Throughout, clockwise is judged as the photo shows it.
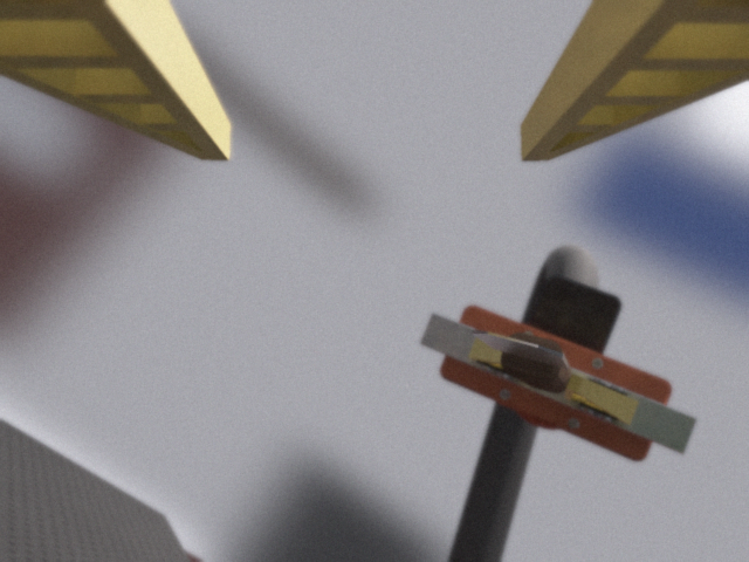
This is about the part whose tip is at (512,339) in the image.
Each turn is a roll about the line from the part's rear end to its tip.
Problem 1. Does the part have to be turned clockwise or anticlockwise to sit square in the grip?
clockwise
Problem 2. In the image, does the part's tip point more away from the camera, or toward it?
toward
